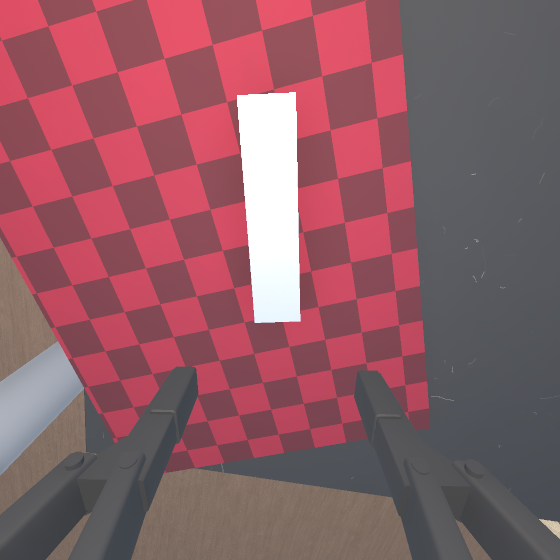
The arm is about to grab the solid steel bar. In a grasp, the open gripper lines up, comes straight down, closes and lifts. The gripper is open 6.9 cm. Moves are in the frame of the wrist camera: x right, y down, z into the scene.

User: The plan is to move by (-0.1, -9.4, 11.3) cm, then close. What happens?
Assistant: It's held firmly, and lifts cleanly.
